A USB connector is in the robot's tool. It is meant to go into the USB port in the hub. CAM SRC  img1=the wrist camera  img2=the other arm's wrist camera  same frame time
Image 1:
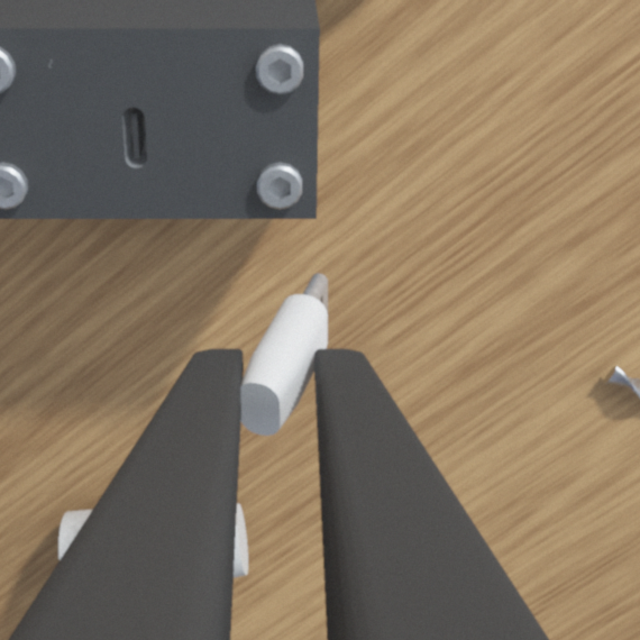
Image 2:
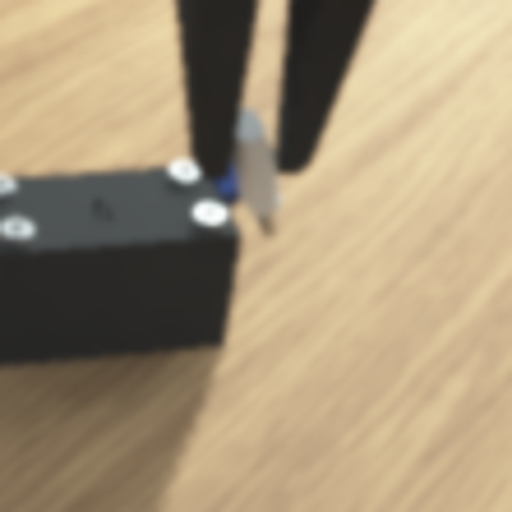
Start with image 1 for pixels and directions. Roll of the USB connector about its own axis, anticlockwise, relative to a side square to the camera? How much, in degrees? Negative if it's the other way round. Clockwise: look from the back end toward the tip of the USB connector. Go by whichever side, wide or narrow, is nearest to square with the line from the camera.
23
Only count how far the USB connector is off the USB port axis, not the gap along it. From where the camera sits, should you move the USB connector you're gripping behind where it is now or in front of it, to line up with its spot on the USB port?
In front
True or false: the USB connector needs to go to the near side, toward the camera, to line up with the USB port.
True
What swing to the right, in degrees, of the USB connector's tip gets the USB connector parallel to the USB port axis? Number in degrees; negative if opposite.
-17
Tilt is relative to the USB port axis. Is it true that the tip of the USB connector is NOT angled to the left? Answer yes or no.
yes
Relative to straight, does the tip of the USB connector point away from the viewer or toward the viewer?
toward
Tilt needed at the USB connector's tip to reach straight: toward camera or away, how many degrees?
Away, 12°
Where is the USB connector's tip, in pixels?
[320, 296]
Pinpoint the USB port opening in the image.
[134, 138]
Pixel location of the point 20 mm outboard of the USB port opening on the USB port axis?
[116, 184]
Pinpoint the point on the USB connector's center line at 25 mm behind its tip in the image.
[263, 401]
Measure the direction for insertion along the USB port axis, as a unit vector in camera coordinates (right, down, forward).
[0.00, -0.44, 0.90]
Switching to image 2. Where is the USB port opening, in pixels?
[101, 210]
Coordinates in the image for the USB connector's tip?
[265, 223]
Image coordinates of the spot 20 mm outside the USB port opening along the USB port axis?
[109, 124]
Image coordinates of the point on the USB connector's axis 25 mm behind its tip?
[248, 131]
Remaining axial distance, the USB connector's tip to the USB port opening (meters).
0.0080 m
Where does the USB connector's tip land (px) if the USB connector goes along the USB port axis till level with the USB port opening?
[259, 258]
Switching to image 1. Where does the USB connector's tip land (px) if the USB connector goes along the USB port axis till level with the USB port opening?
[318, 274]
